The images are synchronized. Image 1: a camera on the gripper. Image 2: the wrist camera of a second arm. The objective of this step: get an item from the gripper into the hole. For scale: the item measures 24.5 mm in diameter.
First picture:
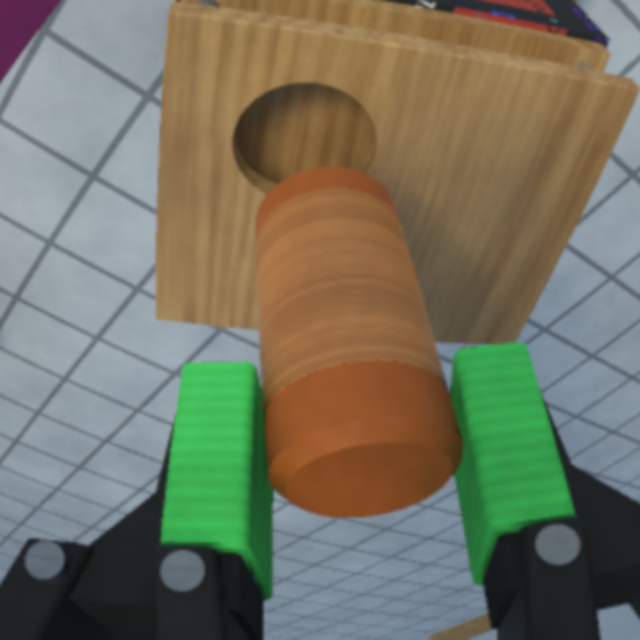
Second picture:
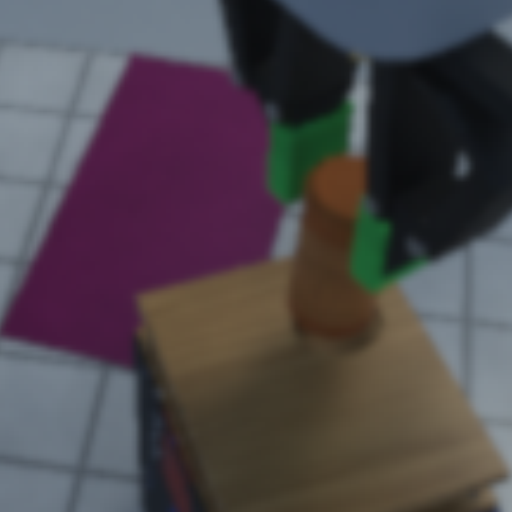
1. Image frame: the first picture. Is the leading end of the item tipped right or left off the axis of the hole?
left
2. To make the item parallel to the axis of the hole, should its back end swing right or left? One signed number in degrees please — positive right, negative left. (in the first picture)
-3
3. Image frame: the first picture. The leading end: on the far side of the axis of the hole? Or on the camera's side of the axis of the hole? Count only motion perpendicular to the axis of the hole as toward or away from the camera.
far side
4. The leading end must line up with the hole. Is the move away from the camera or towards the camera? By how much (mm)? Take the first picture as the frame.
towards, 6.2 mm
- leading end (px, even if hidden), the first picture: (325, 217)
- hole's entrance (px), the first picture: (304, 146)
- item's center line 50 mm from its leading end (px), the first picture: (369, 477)
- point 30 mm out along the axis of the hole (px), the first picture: (309, 259)
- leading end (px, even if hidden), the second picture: (330, 306)
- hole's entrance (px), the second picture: (336, 318)
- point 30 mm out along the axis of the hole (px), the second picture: (349, 250)
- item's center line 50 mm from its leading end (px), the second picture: (356, 188)
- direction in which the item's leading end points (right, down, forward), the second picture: [-0.02, 0.60, 0.80]
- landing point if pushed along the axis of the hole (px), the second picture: (325, 334)
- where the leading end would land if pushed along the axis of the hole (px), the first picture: (322, 172)
